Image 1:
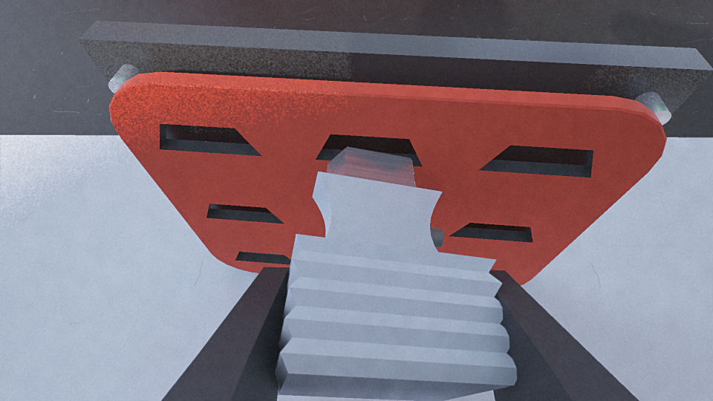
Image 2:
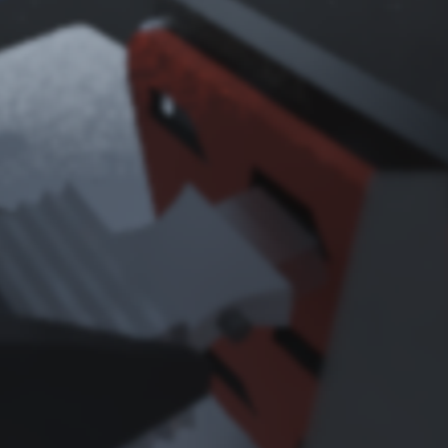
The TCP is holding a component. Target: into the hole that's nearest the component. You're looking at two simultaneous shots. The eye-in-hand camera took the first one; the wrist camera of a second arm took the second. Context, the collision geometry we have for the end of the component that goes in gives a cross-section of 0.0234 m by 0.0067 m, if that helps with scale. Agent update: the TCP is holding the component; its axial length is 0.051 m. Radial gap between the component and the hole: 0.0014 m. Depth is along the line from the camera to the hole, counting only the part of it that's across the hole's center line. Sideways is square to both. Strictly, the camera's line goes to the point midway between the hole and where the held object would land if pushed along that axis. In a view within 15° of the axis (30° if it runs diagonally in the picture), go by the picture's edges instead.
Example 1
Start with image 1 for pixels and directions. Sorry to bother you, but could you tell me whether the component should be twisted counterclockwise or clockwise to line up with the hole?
Counterclockwise
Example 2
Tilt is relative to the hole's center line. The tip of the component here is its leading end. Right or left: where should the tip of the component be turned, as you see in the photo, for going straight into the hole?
right
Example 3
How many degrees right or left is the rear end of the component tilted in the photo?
4° right.
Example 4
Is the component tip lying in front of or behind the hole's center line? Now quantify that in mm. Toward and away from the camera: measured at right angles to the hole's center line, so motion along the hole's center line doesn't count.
Behind, 3 mm
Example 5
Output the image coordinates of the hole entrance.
[369, 150]
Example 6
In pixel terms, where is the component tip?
[375, 160]
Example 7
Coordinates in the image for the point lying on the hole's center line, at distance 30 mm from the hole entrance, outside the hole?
[359, 261]
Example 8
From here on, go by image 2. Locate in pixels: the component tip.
[287, 227]
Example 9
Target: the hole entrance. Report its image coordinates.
[284, 207]
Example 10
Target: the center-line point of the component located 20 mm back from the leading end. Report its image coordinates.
[189, 276]
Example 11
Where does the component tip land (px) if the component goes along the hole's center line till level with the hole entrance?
[291, 225]
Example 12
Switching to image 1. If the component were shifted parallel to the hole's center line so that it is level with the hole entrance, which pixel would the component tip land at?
[375, 158]
